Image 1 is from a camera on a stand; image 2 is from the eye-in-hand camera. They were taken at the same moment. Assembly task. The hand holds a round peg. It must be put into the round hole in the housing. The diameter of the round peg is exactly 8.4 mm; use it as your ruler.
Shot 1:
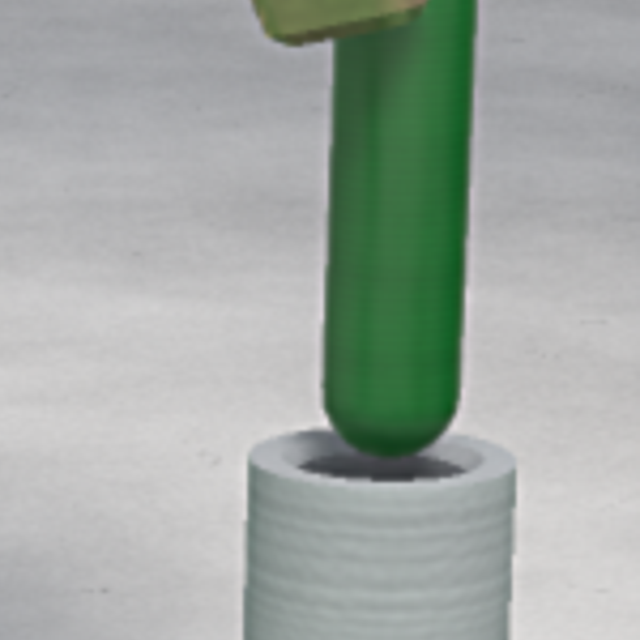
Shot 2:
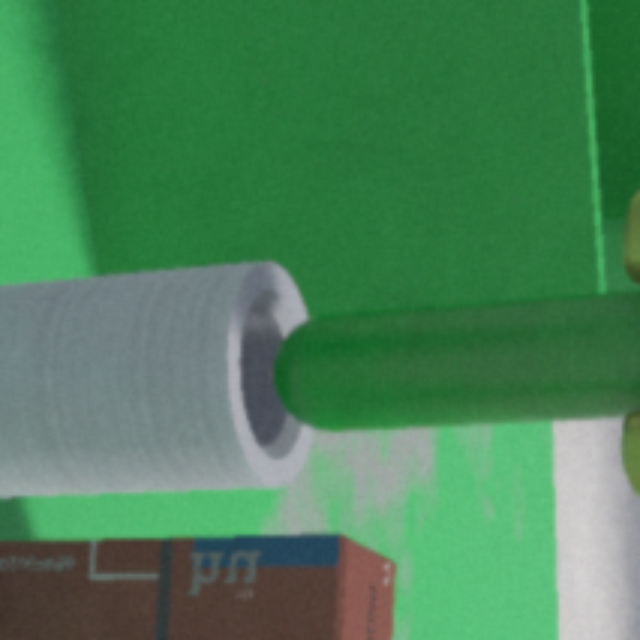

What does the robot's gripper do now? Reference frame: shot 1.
It's lined up and straight, so slide it straight in.
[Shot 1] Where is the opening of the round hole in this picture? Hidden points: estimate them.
[382, 457]
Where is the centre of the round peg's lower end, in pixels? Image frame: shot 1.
[388, 455]
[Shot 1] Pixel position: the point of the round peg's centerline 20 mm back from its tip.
[401, 132]
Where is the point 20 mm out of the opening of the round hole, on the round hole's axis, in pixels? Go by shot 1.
[394, 134]
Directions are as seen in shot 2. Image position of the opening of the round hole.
[274, 375]
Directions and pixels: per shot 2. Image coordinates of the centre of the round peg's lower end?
[278, 376]
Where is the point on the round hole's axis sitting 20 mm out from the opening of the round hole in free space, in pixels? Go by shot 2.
[544, 358]
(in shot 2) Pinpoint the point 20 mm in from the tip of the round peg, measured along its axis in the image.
[548, 359]
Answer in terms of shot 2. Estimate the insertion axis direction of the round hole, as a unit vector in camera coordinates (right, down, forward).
[-0.91, -0.02, 0.41]
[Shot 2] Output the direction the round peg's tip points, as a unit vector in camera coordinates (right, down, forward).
[-0.91, -0.02, 0.41]
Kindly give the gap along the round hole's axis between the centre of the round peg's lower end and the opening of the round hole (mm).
0 mm
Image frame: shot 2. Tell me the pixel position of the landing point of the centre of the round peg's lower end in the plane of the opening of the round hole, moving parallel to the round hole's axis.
[276, 376]
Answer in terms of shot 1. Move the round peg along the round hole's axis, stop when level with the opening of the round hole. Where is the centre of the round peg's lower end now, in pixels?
[388, 458]
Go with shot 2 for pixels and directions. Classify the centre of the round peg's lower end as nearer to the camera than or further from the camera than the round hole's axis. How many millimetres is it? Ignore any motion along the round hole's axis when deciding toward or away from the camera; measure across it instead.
0 mm
